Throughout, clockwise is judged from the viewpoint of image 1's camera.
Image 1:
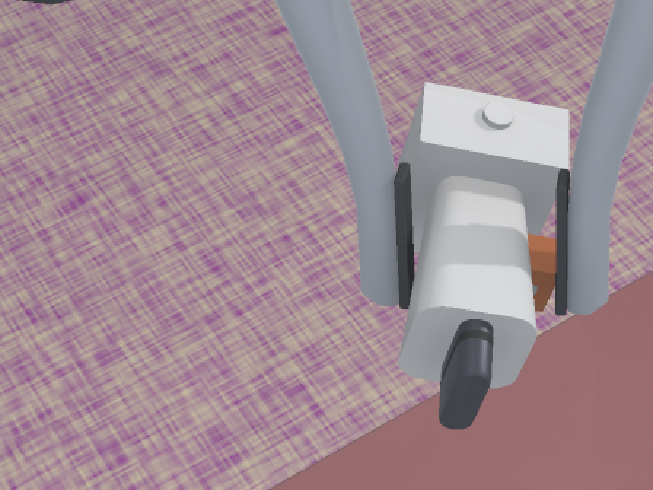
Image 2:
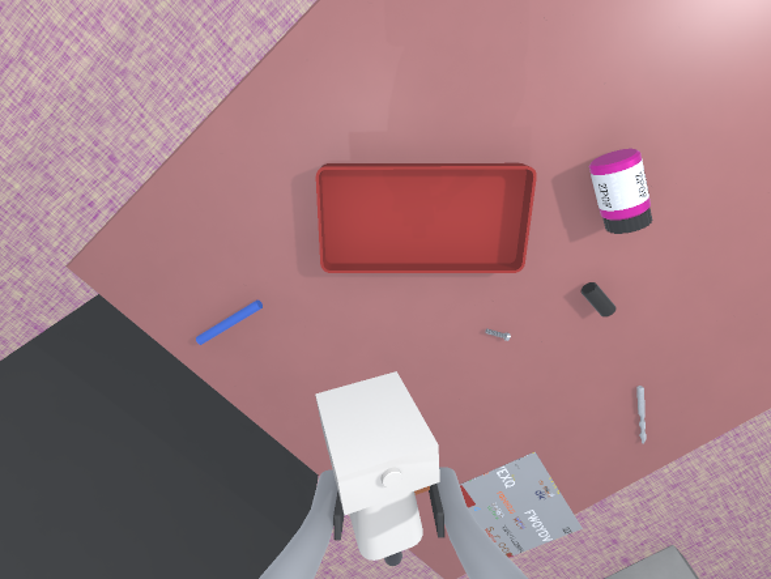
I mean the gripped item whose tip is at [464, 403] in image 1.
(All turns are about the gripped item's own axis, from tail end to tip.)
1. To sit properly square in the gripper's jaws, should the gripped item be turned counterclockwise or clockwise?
Counterclockwise

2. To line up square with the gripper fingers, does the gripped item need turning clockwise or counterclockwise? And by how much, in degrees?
Counterclockwise, 17°
